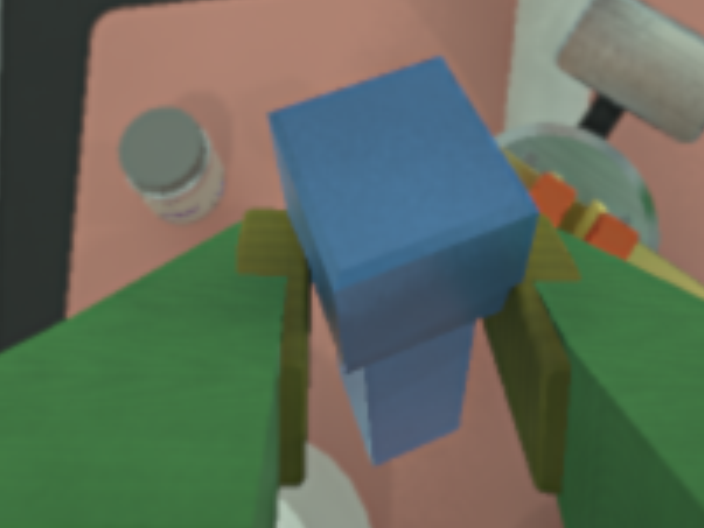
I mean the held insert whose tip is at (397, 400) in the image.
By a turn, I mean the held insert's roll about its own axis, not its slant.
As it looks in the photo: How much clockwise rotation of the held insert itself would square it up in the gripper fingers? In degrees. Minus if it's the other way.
+20.6

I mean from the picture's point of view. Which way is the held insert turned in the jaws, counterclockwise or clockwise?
counterclockwise

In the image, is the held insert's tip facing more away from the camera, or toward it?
away

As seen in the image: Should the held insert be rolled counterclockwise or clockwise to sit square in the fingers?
clockwise

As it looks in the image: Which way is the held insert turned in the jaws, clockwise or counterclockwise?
counterclockwise
